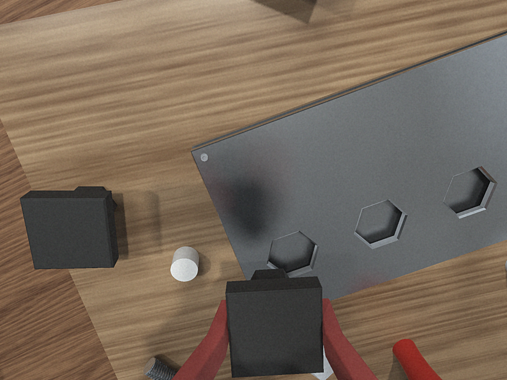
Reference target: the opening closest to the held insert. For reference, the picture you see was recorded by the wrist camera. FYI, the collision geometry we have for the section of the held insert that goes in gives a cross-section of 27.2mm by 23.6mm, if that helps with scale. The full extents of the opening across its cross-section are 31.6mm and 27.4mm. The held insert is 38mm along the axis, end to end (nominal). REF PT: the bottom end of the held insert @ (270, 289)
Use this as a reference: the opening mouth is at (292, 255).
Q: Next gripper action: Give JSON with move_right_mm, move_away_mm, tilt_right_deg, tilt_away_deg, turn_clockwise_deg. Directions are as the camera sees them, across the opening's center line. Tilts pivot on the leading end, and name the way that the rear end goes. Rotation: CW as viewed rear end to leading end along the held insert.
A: {"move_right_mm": 17.3, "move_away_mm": 7.0, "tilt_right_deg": 2, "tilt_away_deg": 10, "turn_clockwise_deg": -17}
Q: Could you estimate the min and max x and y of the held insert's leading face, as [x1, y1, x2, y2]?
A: [247, 269, 293, 309]
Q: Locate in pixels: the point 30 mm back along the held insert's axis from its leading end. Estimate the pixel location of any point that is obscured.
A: (274, 323)
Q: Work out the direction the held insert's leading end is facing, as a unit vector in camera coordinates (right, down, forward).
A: [-0.01, -0.20, 0.98]
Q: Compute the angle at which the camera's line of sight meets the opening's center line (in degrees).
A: 33 degrees
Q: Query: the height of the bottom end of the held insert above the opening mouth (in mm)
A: 34.8 mm
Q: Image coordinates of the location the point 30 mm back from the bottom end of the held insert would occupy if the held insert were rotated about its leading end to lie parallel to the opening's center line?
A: (279, 332)
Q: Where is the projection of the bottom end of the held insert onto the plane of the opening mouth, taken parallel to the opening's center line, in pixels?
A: (262, 254)
